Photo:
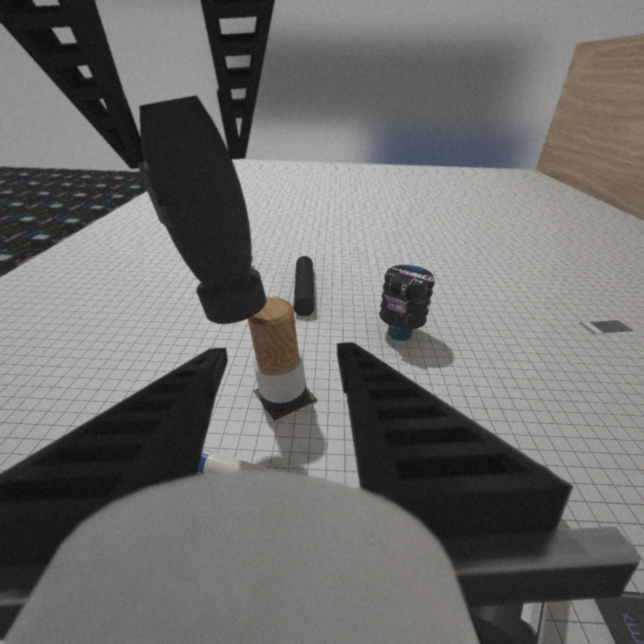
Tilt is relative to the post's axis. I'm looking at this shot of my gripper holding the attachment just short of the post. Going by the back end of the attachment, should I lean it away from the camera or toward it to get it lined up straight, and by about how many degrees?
Toward the camera, 4°

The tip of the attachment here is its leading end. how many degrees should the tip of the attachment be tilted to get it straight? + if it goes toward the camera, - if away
-4°

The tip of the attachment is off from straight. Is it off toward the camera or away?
toward

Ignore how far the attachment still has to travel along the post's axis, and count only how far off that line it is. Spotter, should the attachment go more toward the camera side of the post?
No

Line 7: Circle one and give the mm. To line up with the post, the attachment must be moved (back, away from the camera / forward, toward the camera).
Back, away from the camera, 11 mm

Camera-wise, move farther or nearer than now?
Farther

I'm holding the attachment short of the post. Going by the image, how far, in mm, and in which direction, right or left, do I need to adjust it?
16 mm, right

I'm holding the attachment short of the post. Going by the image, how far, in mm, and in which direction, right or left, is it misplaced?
16 mm, left

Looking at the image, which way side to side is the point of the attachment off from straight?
Right
